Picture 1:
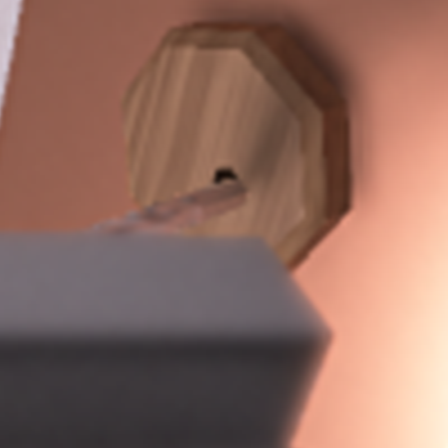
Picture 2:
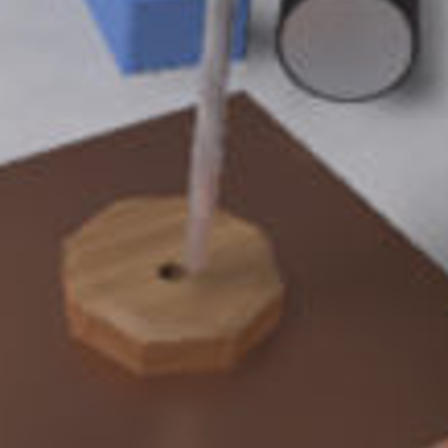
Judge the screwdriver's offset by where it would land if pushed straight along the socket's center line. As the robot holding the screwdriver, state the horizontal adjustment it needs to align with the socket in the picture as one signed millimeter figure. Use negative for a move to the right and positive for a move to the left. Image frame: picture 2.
+3 mm
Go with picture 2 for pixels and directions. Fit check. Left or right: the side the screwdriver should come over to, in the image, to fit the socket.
Left
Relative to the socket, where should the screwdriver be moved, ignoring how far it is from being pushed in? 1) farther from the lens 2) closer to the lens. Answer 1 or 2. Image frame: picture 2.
1
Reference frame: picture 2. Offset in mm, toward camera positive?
2 mm
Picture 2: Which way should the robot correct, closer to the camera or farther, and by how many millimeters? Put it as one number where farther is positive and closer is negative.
+2 mm
